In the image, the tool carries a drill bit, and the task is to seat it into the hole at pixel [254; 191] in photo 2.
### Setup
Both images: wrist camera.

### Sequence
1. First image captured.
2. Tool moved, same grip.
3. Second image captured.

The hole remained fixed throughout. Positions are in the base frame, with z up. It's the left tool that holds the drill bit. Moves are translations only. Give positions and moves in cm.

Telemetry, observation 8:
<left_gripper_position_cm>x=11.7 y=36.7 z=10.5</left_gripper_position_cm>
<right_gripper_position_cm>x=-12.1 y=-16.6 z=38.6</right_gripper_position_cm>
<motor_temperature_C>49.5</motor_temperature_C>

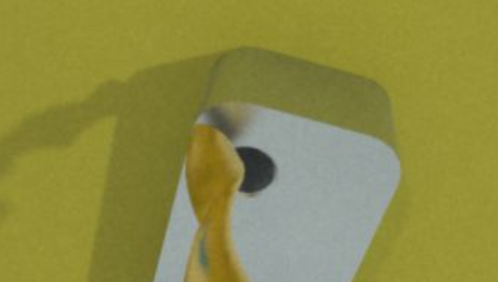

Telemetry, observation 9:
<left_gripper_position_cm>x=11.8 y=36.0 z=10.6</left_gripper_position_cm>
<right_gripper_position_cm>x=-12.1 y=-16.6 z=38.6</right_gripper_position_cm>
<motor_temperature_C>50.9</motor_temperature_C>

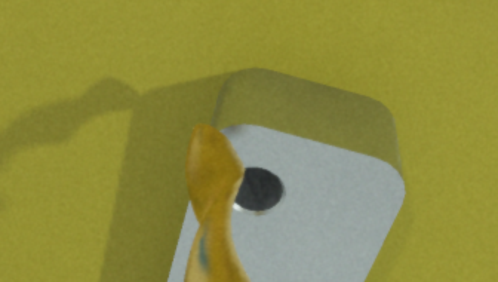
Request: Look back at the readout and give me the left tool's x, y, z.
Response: x=11.8 y=36.0 z=10.6
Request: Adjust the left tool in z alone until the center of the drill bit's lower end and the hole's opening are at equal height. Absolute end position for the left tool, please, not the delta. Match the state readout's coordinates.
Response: x=11.8 y=36.0 z=10.0
